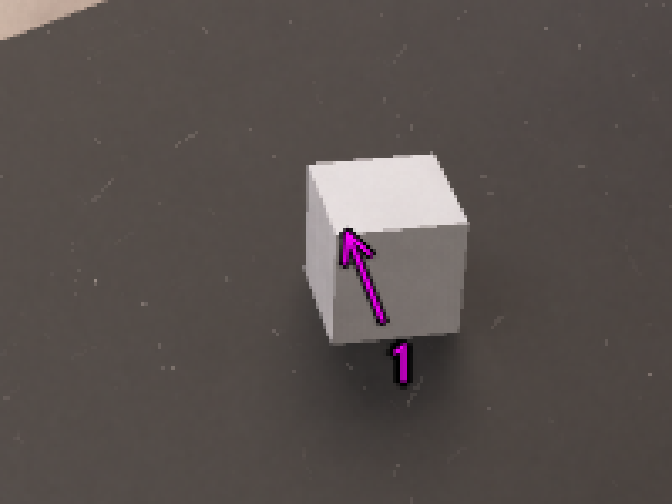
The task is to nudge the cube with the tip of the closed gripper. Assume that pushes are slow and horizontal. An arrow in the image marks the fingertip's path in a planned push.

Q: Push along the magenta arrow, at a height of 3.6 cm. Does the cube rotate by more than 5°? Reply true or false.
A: true
